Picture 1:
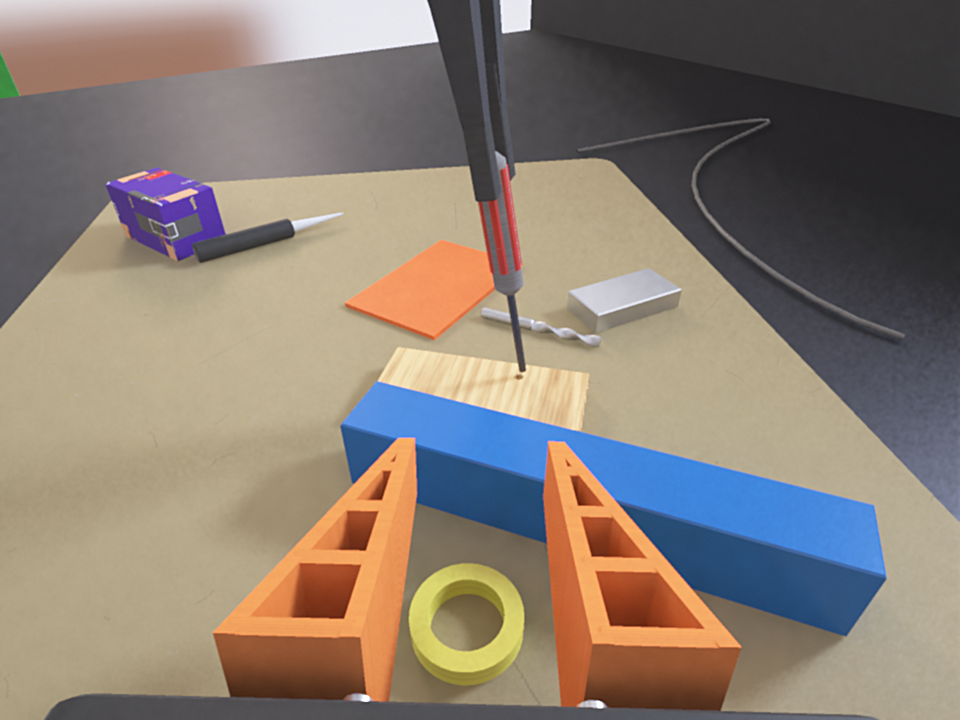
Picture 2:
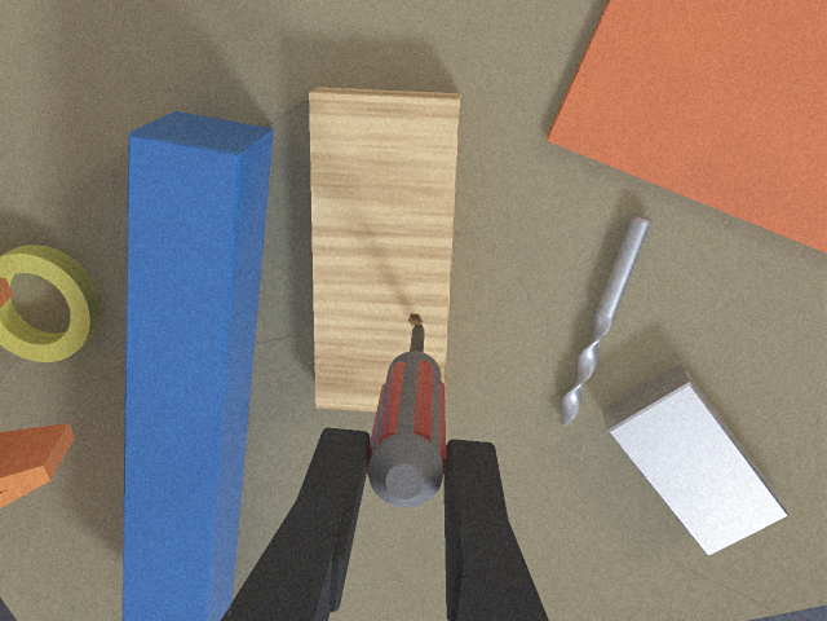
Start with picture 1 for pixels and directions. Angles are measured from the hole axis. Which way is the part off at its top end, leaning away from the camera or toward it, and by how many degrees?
Away from the camera, 5°
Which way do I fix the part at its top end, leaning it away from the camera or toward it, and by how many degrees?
Toward the camera, 5°
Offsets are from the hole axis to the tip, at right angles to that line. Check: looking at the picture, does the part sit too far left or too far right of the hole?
Too far right
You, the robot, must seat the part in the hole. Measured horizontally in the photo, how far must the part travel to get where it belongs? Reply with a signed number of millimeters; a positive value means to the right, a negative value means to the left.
-2 mm
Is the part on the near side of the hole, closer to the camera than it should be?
No
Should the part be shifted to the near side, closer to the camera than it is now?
Yes
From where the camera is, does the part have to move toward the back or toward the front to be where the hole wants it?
front
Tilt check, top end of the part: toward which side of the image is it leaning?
Left
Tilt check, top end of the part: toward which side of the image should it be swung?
Right
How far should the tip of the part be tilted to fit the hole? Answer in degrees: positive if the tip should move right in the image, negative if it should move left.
-10°
